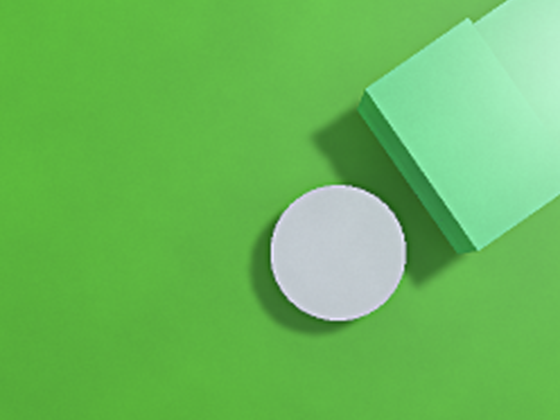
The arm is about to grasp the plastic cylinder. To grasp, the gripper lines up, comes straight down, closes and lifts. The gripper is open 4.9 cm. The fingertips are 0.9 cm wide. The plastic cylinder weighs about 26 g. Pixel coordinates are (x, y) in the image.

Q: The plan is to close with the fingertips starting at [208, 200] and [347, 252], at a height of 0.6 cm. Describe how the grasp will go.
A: A finger hits the plastic cylinder on the way in.
